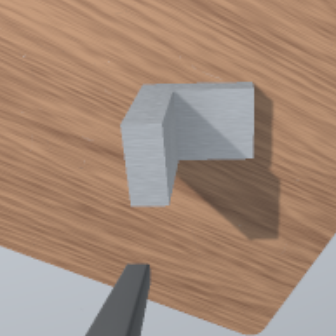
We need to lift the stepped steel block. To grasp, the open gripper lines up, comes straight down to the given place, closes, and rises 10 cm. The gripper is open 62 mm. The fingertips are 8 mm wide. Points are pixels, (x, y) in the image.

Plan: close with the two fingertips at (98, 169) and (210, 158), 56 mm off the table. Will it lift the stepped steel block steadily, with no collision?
Yes
